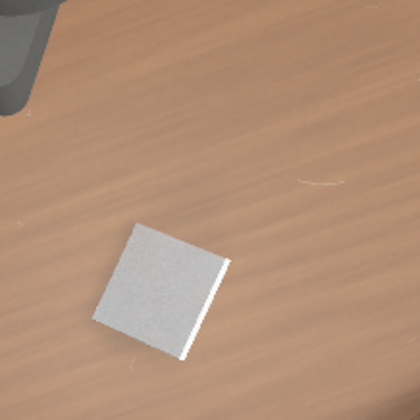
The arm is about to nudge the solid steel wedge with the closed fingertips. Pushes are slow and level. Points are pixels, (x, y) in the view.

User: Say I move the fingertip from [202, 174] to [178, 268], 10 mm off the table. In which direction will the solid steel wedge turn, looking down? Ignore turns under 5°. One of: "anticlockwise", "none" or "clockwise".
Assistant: none
